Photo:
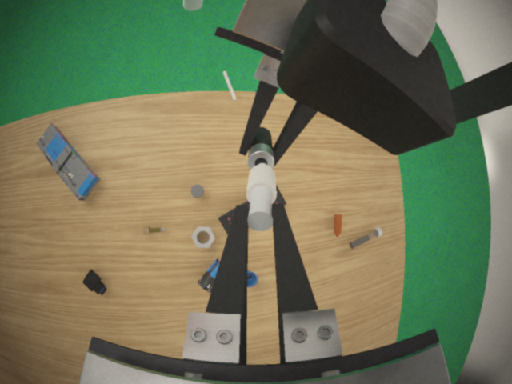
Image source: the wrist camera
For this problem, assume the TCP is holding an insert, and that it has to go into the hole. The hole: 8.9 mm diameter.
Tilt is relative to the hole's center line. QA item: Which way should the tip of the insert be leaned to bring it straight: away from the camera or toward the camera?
The tip should be leaned 3° toward the camera.
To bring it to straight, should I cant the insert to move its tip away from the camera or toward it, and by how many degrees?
Tip toward the camera, 3°
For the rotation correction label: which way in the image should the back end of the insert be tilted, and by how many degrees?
Right, 2°
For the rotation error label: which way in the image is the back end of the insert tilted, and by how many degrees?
Left, 2°
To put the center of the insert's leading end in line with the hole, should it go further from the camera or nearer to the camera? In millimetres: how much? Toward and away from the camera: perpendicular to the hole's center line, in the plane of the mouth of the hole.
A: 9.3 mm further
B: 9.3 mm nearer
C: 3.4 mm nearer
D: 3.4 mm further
C
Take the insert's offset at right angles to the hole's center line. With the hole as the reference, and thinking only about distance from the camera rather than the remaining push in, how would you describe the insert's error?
Further from the camera than the target
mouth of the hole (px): [261, 163]
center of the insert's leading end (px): [262, 167]
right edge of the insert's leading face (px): [268, 167]
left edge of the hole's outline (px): [254, 163]
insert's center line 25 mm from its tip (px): [261, 187]
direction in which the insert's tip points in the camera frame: [0.04, -0.56, 0.83]
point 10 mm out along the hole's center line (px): [261, 171]
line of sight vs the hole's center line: 30 degrees
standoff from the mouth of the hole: 0.4 mm
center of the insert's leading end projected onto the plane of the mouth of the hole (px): [262, 167]
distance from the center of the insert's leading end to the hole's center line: 3.5 mm
